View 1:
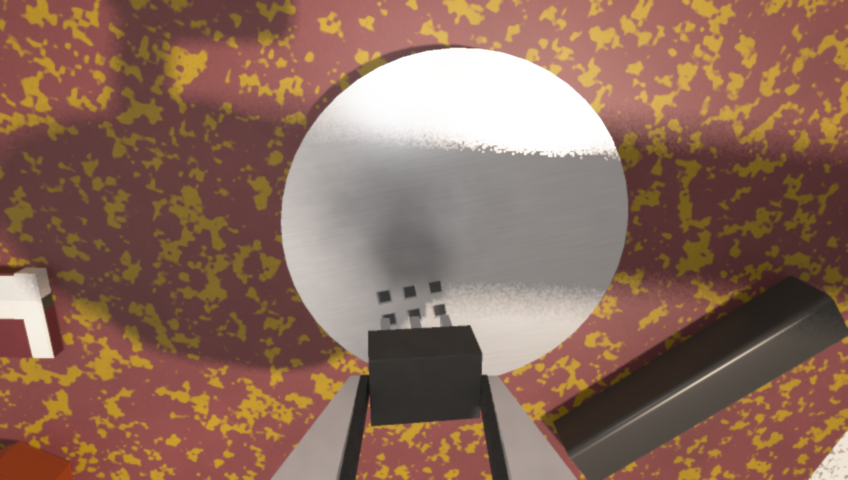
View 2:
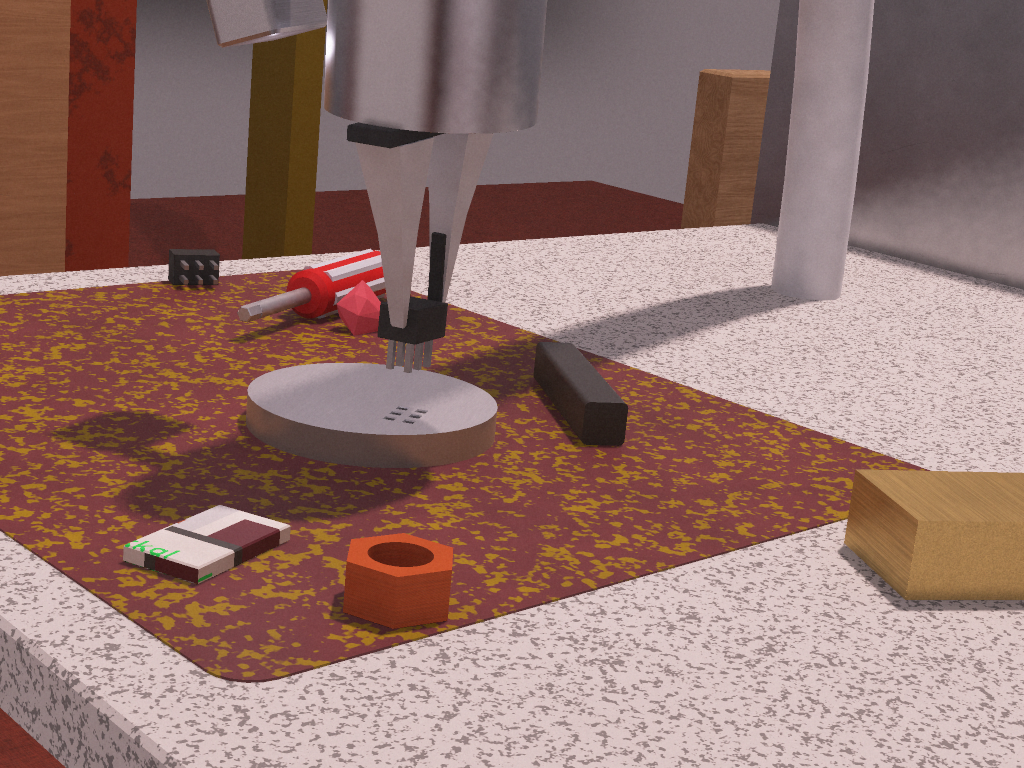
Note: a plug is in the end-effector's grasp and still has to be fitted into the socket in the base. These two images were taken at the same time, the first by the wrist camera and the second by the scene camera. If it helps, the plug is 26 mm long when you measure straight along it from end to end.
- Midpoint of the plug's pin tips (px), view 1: [414, 333]

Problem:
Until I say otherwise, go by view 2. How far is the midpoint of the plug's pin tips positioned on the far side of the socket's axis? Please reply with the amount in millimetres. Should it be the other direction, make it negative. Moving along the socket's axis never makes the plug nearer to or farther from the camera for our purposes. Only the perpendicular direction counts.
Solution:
0.3
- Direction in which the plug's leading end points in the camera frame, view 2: [-0.11, 0.97, 0.21]
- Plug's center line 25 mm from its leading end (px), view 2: [414, 305]
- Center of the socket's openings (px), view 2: [405, 414]

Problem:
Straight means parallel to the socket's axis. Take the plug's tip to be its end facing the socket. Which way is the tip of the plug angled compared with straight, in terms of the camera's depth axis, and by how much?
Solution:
Toward the camera, 3.3°
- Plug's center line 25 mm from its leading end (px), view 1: [425, 388]
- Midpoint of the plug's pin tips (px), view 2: [408, 367]
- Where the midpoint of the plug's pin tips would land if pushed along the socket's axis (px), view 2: [404, 414]
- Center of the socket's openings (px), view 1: [412, 304]

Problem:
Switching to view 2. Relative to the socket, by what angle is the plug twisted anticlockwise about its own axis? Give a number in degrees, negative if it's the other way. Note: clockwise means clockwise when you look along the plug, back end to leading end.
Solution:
-10.1

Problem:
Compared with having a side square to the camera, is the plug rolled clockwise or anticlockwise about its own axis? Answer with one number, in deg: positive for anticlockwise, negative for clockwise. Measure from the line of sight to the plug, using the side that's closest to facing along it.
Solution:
-27.0
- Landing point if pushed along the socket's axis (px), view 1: [412, 302]
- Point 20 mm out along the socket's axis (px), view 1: [414, 336]

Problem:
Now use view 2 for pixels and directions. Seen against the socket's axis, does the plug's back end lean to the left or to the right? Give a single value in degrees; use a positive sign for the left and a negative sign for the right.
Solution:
-1.0
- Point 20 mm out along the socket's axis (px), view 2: [409, 366]
